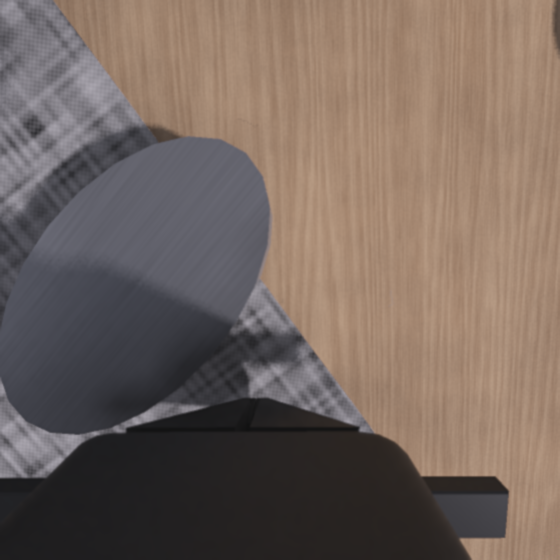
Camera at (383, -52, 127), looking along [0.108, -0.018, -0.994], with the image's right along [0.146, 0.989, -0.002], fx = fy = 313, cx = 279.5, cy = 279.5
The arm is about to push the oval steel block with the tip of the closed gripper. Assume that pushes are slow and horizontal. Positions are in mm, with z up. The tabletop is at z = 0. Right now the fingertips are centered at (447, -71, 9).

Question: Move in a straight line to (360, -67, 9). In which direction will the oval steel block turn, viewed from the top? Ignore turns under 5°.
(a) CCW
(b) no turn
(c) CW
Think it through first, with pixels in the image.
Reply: The push goes from (256, 412) to (231, 188).
In the image, it goes mostly up.
The center of mass is at (148, 287). Projected to the push's height, it's at (154, 285).
The push's line passes right of the center of mass.
Pushing up, right of the center of mass, turns it counterclockwise.
Answer: a

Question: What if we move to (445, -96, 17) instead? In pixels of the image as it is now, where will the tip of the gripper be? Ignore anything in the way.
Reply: (186, 427)

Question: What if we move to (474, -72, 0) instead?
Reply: (265, 459)
